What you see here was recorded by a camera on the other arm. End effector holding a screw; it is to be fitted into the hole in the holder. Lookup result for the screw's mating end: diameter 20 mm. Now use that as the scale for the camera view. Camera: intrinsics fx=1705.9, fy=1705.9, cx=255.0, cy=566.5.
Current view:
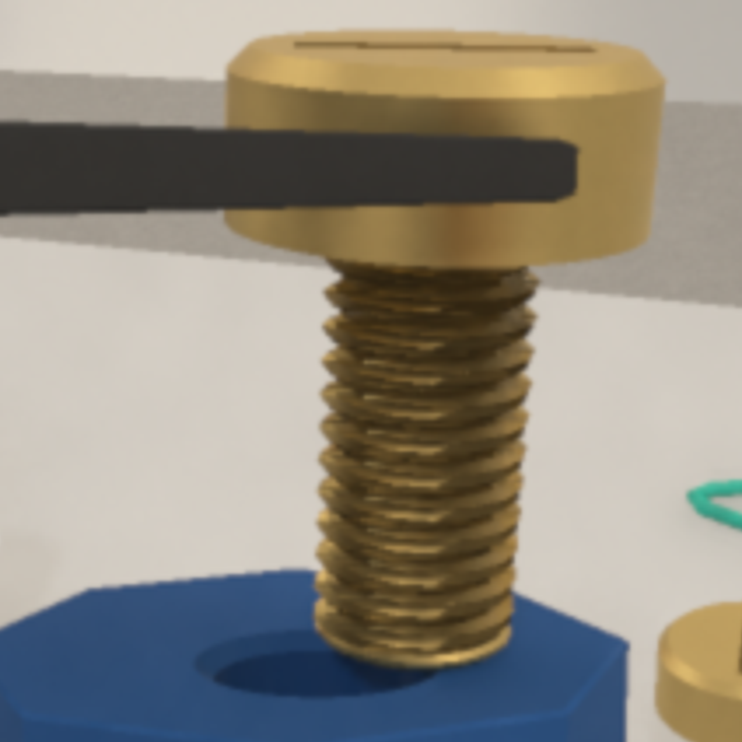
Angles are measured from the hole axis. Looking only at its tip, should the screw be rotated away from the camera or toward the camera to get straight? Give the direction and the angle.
Toward the camera, 9°
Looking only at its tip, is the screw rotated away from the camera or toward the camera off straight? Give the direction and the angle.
Away from the camera, 9°
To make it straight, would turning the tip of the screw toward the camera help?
Yes
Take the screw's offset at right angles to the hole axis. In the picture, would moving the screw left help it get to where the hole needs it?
Yes
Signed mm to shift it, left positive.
9 mm
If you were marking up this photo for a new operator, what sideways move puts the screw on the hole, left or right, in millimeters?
Left, 9 mm
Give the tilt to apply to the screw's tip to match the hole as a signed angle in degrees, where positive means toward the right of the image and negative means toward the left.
+2°
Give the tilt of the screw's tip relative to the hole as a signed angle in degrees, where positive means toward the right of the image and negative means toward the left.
-2°
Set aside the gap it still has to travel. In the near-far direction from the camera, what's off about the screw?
It's too far from the camera.
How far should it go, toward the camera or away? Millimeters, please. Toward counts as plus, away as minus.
+3 mm
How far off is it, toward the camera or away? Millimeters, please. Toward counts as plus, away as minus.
-3 mm
